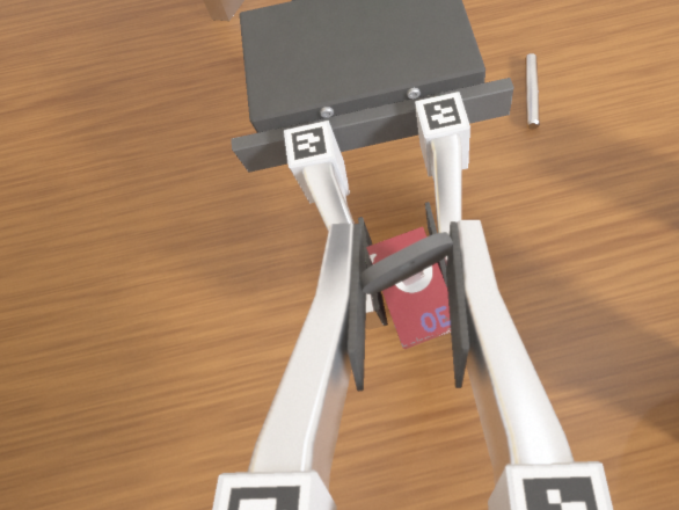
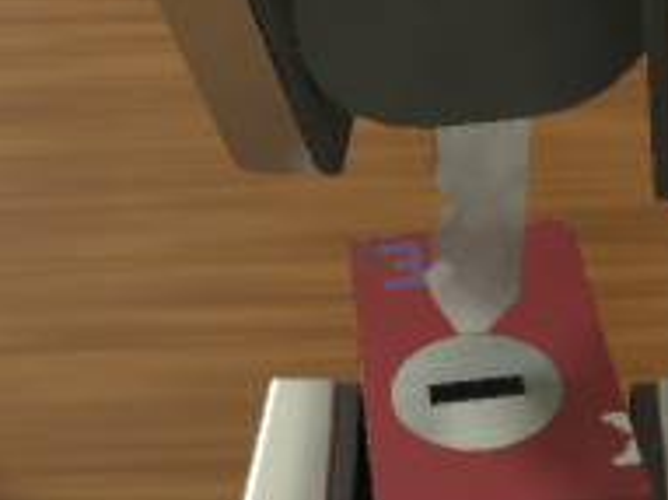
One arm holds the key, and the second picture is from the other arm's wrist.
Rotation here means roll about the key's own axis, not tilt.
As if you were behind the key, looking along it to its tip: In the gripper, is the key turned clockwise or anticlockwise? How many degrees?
anticlockwise, 26 degrees

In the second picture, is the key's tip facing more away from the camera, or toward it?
away

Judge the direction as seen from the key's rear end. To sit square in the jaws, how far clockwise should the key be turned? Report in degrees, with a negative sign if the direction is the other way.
26
